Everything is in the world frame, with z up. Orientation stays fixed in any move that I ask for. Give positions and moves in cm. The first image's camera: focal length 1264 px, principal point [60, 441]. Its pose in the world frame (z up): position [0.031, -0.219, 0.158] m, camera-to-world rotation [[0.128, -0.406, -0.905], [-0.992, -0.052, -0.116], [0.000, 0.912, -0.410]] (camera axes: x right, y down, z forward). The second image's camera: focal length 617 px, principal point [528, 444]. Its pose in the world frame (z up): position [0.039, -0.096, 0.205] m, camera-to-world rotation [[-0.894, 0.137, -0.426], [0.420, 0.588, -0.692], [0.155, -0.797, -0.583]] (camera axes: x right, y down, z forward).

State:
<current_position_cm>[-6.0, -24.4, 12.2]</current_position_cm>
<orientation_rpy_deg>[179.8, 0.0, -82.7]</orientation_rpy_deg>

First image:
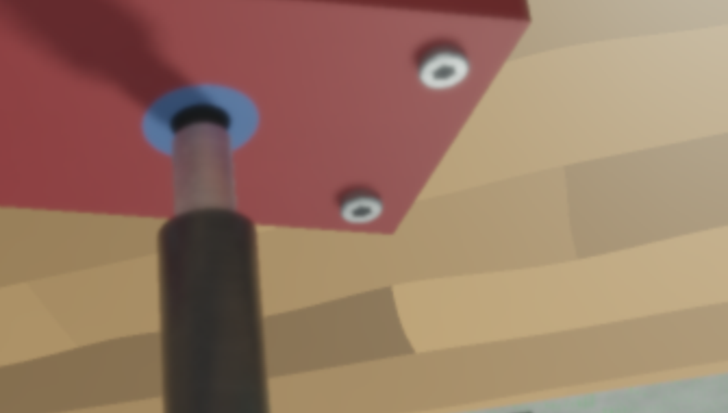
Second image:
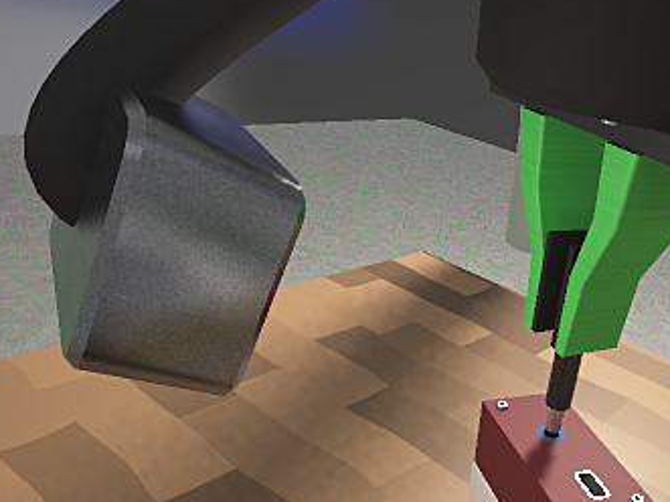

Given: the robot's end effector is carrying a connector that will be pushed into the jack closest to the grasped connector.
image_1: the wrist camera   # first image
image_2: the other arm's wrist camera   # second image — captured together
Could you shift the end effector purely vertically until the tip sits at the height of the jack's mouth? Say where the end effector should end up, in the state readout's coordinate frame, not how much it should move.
[-6.0, -24.4, 12.1]
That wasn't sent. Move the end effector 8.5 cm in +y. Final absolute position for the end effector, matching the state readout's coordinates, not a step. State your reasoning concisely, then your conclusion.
Now at [-6.0, -24.4, 12.2]
Move by [0.0, 8.5, 0.0]
x: -6.0 + 0.0 = -6.0
y: -24.4 + 8.5 = -15.9
z: 12.2 + 0.0 = 12.2
So: [-6.0, -15.9, 12.2]
